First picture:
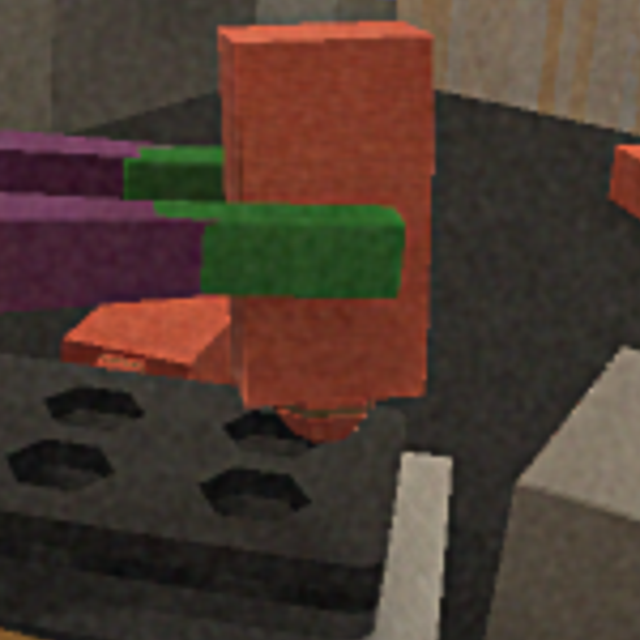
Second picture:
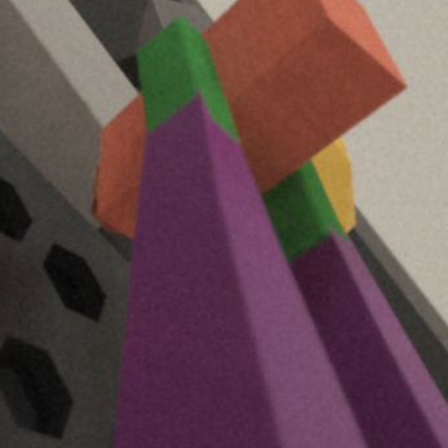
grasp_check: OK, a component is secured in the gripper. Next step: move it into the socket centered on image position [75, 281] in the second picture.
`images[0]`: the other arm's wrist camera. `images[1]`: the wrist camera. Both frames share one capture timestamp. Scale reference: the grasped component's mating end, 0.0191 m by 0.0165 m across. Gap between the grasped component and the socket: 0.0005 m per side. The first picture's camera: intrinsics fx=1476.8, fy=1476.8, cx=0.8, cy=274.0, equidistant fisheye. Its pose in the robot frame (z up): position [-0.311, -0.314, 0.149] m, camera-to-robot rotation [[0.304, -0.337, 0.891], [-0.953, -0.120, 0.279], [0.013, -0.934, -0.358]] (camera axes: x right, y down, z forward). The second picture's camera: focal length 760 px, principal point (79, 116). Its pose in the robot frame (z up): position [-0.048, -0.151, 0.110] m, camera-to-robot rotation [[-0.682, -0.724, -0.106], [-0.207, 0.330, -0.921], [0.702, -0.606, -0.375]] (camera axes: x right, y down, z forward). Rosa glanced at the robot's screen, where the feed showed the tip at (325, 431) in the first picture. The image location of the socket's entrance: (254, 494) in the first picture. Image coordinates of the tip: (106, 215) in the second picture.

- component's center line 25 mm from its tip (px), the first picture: (325, 289)
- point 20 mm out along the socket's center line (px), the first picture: (264, 388)
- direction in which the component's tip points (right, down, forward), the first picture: [0.06, 0.96, 0.27]
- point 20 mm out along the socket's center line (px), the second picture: (143, 231)
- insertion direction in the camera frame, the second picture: [-0.70, 0.61, 0.37]
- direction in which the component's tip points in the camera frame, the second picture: [-0.63, 0.61, 0.47]
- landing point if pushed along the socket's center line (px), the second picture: (71, 242)
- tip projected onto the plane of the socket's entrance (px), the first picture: (318, 489)
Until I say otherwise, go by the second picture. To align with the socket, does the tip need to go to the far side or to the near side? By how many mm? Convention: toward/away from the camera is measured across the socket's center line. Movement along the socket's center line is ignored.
near side, 9 mm
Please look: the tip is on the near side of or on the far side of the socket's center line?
far side
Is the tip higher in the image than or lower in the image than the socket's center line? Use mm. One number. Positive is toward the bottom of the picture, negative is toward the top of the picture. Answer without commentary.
-7
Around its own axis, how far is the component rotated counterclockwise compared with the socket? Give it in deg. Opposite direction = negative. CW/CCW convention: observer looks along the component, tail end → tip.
17
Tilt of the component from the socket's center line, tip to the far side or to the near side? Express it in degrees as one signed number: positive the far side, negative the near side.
6
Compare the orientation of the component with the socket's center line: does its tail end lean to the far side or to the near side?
near side
